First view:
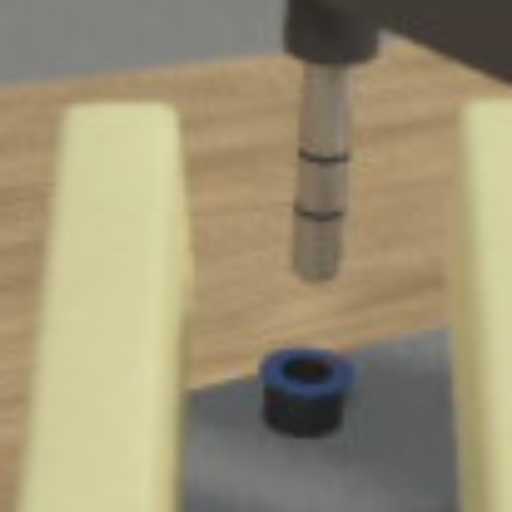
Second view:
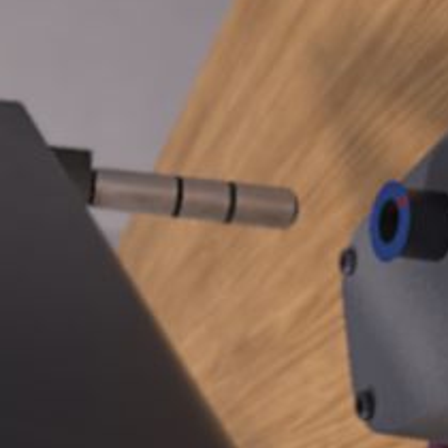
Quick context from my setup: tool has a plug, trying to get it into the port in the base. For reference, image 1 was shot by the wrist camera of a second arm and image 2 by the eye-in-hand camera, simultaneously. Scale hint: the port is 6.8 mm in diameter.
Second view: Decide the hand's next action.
It's lined up and straight, so guide it straight in.
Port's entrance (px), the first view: [306, 370]
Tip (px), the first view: [315, 275]
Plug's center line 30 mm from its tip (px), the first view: [330, 49]
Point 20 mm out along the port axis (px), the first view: [318, 228]
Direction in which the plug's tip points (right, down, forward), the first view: [-0.08, 0.94, 0.32]
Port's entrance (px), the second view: [388, 221]
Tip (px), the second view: [293, 209]
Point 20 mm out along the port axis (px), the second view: [247, 205]
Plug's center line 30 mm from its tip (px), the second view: [87, 186]
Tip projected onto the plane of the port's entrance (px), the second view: [389, 220]
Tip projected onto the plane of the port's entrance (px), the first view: [306, 370]
